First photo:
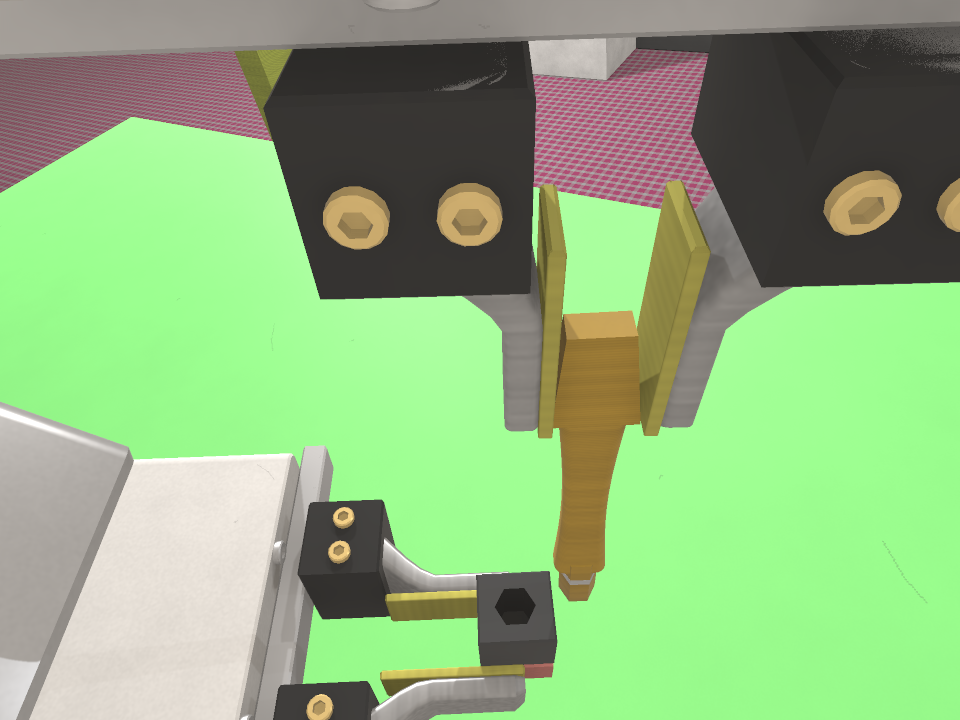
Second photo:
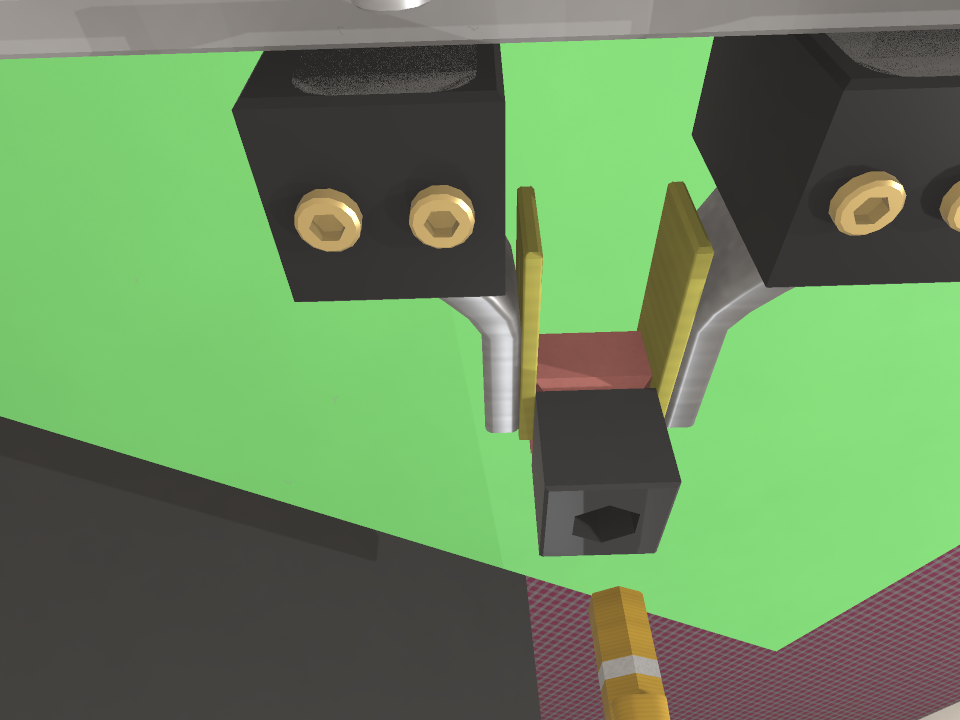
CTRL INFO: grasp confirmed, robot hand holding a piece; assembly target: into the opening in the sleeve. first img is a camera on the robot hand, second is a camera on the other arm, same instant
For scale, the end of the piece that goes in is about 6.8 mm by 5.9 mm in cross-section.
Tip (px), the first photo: [576, 586]
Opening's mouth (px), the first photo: [515, 606]
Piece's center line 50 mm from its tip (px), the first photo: [590, 427]
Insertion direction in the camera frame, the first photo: [0.03, 0.68, 0.74]
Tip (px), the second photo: [614, 598]
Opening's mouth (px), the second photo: [605, 524]
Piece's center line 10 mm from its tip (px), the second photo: [631, 690]
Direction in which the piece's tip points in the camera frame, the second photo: [-0.03, -0.69, 0.72]
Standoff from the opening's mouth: 3.1 mm
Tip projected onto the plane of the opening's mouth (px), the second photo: [610, 573]
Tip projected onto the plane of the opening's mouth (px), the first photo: [575, 593]

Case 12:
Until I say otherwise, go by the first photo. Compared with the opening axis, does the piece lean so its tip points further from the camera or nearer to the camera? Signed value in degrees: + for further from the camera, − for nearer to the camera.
0

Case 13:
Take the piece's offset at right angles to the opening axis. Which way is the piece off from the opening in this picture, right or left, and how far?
Right, 11.1 mm

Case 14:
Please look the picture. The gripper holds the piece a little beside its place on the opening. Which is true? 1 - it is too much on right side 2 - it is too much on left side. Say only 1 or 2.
1

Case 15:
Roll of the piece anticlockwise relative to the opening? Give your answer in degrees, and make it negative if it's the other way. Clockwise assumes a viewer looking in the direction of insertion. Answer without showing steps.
-2

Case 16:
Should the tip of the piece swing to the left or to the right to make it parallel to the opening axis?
Left

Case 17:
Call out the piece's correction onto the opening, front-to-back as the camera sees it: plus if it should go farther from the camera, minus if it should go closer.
-4.2 mm

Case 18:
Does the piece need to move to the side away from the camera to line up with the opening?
No
